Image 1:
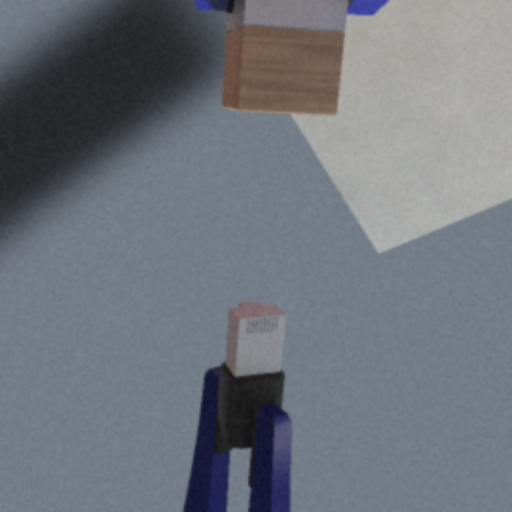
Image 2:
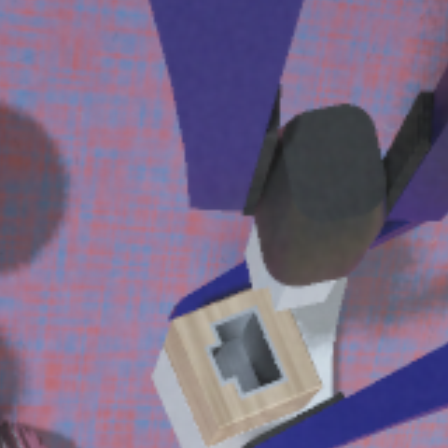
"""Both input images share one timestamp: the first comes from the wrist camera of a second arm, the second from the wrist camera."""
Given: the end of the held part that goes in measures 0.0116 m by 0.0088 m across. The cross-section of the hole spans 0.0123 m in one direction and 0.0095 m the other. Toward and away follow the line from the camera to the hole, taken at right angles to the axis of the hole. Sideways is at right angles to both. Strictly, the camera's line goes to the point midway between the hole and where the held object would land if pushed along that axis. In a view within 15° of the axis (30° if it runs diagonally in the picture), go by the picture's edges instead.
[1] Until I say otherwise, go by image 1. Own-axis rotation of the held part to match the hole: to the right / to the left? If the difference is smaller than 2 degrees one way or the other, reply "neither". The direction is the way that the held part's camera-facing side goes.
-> Left

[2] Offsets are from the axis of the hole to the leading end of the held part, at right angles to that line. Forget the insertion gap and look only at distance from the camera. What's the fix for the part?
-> Move it toward the camera.

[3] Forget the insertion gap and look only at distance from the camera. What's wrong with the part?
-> Too far from the camera.

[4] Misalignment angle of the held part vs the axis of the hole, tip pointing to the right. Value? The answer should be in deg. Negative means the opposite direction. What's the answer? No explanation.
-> 0

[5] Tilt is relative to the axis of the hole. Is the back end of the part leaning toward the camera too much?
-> No

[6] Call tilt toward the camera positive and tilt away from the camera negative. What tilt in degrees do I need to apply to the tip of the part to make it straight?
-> -5°
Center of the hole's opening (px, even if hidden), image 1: [275, 112]
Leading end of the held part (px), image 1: [257, 310]
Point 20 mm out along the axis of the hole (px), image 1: [268, 204]
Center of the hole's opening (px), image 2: [248, 352]
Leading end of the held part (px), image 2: [289, 263]
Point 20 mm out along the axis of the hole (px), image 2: [271, 315]
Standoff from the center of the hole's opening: 45.3 mm
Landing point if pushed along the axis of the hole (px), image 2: [234, 359]
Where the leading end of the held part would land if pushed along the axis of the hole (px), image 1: [273, 111]
